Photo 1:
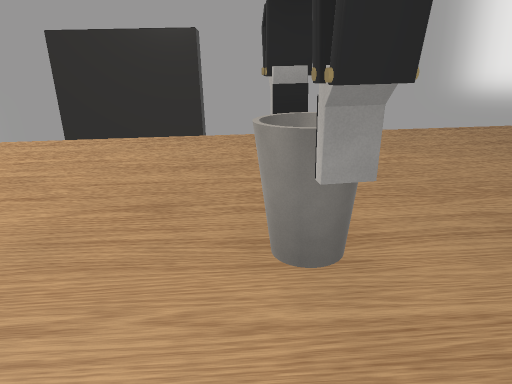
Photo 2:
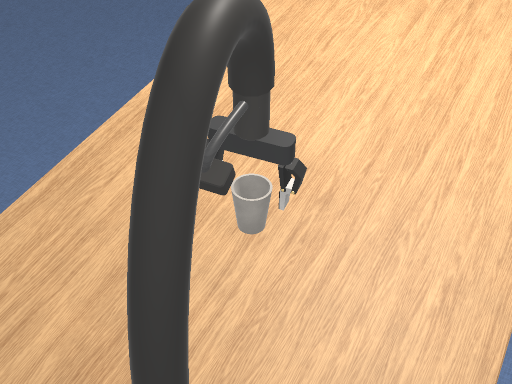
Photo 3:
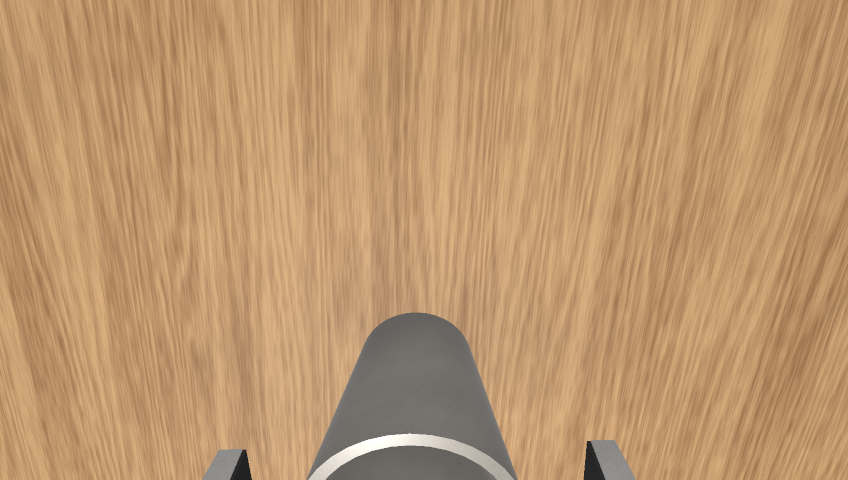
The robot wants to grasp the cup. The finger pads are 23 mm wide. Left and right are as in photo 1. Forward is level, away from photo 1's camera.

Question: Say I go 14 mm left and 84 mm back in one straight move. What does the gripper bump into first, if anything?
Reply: The cup
